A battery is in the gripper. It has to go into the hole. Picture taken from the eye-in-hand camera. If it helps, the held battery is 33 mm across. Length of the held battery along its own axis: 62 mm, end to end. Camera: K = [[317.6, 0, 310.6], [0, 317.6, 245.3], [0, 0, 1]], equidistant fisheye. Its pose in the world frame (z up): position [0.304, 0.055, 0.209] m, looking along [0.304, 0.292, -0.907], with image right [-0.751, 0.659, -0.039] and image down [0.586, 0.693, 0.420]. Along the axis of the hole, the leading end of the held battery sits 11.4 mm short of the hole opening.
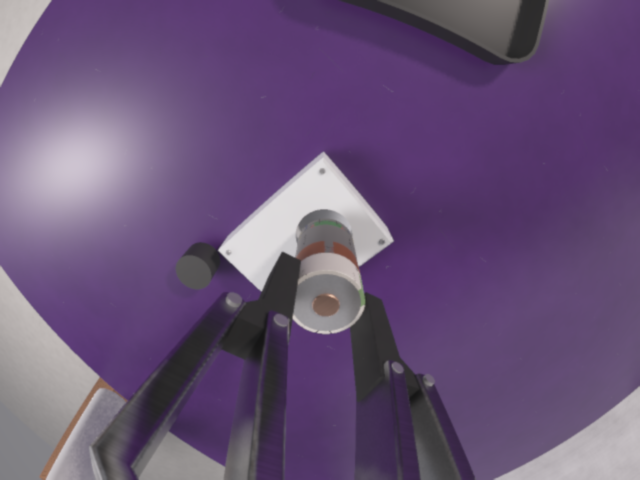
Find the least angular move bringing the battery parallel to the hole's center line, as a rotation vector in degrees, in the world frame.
[0, 0, 0]

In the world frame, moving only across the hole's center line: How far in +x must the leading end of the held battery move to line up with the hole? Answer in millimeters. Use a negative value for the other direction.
0.5

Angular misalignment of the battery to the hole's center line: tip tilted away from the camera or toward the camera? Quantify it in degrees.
0 deg

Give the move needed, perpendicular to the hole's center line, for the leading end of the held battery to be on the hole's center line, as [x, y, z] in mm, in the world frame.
[0.5, -1.1, 0.0]

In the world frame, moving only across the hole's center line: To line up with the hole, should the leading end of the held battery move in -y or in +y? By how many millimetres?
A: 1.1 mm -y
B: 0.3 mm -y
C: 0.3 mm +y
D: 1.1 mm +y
A

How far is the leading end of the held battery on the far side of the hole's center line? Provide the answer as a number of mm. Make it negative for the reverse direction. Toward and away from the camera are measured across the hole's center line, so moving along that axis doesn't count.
0.5

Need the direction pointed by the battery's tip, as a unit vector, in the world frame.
[0.00, 0.00, -1.00]
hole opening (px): (323, 236)
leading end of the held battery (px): (325, 244)
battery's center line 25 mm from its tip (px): (325, 264)
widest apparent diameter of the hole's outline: 57 px
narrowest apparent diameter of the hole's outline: 52 px
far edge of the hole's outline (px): (323, 261)
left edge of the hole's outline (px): (295, 236)
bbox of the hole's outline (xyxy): [295, 209, 352, 261]
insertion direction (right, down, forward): [0.04, -0.42, 0.91]
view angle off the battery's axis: 24 deg
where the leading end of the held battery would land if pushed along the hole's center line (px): (325, 236)
